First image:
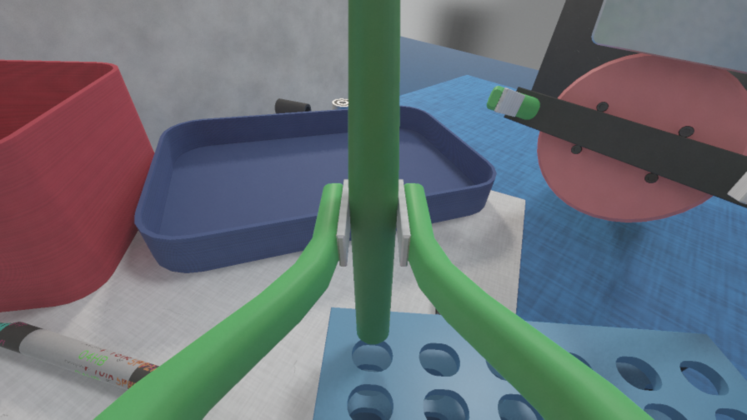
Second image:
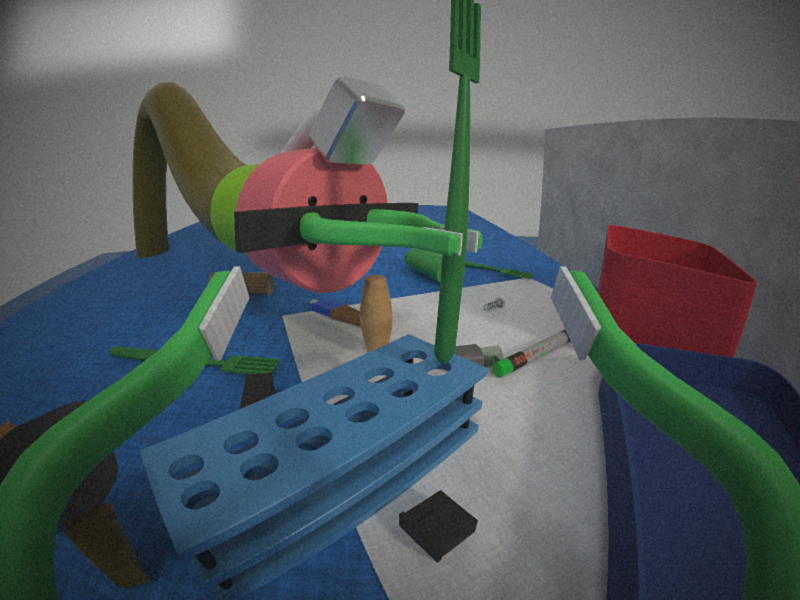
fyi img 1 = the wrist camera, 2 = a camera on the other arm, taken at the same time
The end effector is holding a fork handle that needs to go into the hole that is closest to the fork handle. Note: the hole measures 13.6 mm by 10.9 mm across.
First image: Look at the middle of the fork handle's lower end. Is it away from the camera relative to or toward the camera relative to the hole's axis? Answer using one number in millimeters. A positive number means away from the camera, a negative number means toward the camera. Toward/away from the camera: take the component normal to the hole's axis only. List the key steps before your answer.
The first image: leading end at [372, 337], hole at [372, 354]
The second image: leading end at [443, 359], hole at [437, 367]
Let g be the gap along the axis, d the offset away from the first image's camera, and s the offset to the right in the first image
s ≈ -0.6 mm
In the first image it looks 4.9 mm out along the axis: 0.44 g + 0.9 d + 0.01 s = 4.9
In the second image it looks 3.7 mm out along the axis: 0.85 g - 0.36 d - 0.39 s = 3.7
Solving: g = 5.3 mm, d = 2.9 mm
=> 2.9

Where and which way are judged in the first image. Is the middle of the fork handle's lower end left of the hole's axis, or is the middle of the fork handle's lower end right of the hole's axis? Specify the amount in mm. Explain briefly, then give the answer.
Leading end at [372, 337], hole at [372, 354]
Gap along the axis ≈ 5.3 mm
Pushed straight in, it lands at [371, 345]
Its miss has a component of 1.7 px left
Scale that way ≈ 3.02 px/mm
Offset = 1.7 / 3.02 = 0.6 mm
=> Left, 0.6 mm

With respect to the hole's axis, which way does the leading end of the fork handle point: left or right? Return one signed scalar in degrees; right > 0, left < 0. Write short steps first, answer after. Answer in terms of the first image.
Leading end at [372, 337]
50 mm back along its center line: [373, 221]
If it were straight, that would be at [388, 222]
The difference has a component of 14.8 px left
At about 4.49 px/mm, that's 14.8 / 4.49 = 3.3 mm
Its rear end leans asin(3.3 / 50) = 4° that way, so its leading end points right
=> 4

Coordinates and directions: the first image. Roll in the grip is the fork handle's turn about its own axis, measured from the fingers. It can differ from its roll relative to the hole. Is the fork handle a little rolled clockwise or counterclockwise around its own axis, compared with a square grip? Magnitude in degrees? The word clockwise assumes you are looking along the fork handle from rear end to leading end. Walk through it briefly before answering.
Across its leading end, its midline runs from [363, 337] to [382, 337]
Square in the fingers, that would run from [363, 337] to [382, 337]
So it's rolled about 0°
=> 0°
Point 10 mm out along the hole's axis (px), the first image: [374, 338]
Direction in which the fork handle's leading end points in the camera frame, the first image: [0.00, 0.78, 0.63]
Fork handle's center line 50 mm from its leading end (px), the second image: [454, 247]
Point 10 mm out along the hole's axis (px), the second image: [438, 348]
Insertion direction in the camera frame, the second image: [0.00, 0.93, 0.37]
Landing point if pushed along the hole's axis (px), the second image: [443, 370]

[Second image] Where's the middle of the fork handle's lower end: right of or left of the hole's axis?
Right

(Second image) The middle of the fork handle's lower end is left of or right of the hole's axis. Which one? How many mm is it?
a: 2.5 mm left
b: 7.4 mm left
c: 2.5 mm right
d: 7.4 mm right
c

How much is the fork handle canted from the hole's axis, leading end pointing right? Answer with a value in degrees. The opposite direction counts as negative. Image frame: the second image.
-2

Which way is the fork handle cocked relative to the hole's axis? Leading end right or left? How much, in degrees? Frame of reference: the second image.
Left, 2°
